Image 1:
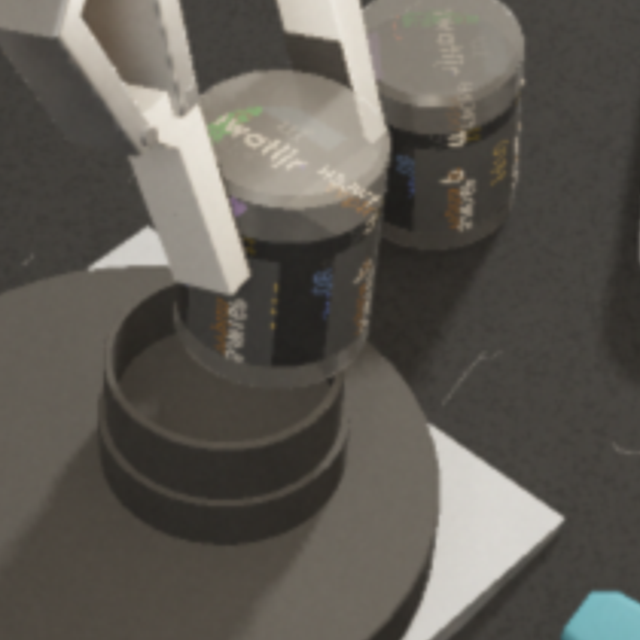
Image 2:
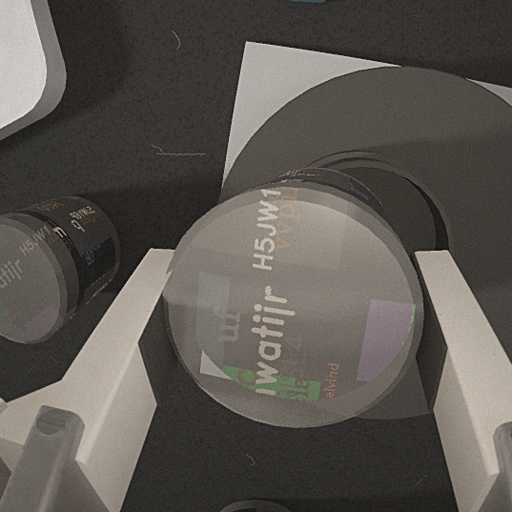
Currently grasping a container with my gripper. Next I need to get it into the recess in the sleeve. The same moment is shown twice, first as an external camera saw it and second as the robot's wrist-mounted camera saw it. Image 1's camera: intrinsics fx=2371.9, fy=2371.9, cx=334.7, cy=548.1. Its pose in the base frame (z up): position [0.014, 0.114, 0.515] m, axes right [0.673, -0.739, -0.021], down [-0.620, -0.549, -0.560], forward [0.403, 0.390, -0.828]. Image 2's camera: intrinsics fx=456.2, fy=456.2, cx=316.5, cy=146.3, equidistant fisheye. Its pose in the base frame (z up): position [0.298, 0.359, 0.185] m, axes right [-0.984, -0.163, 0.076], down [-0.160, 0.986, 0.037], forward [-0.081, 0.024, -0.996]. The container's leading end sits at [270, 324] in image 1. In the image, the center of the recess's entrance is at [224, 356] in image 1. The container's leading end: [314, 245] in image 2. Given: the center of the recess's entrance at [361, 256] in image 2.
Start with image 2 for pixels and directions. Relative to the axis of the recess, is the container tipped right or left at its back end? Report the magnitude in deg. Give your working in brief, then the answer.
Leading end at [314, 245]
50 mm back along its center line: [295, 299]
If it were straight, that would be at [307, 301]
The difference has a component of 12.0 px left
At about 4.84 px/mm, that's 12.0 / 4.84 = 2.5 mm
Its back end leans asin(2.5 / 50) = 3° that way, so its leading end points right
Final answer: left, 3°
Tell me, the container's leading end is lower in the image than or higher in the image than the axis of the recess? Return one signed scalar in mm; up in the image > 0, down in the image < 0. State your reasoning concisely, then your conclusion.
Leading end at [314, 245], recess at [361, 256]
Gap along the axis ≈ 1.3 mm
Pushed straight in, it lands at [314, 244]
Its miss has a component of 12.0 px up in the image
Scale that way ≈ 3.04 px/mm
Offset = 12.0 / 3.04 = 3.9 mm
Final answer: 3.9
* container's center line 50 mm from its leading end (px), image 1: [283, 174]
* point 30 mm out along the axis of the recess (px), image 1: [225, 272]
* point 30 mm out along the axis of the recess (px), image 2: [370, 286]
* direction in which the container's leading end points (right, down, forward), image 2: [0.07, -0.01, 1.00]
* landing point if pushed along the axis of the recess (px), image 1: [270, 328]
